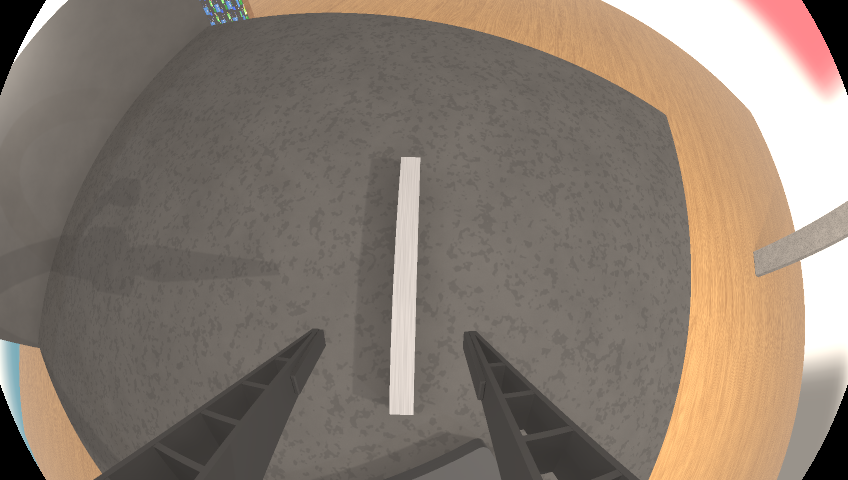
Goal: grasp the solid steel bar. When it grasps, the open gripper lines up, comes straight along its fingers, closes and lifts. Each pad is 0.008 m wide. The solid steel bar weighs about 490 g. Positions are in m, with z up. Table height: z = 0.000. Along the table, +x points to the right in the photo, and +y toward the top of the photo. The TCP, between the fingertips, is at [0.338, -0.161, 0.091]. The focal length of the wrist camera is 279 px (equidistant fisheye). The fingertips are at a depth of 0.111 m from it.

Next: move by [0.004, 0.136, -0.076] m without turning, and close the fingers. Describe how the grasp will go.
It swings in the fingers, since they grip too far from its center of mass.

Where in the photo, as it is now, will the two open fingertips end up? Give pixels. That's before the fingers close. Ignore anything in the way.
[375, 167] and [445, 167]

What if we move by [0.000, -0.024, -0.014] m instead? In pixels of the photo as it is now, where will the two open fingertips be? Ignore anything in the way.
[333, 386] and [458, 389]

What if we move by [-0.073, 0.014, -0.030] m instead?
[234, 301] and [318, 308]

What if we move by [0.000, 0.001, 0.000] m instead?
[325, 335] and [463, 337]

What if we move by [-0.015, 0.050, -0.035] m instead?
[325, 251] and [424, 251]

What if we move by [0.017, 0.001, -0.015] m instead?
[370, 336] and [493, 334]

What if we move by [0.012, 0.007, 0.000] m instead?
[351, 323] and [489, 322]

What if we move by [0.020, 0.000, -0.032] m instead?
[379, 339] and [490, 337]

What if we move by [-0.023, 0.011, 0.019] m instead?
[258, 303] and [406, 310]
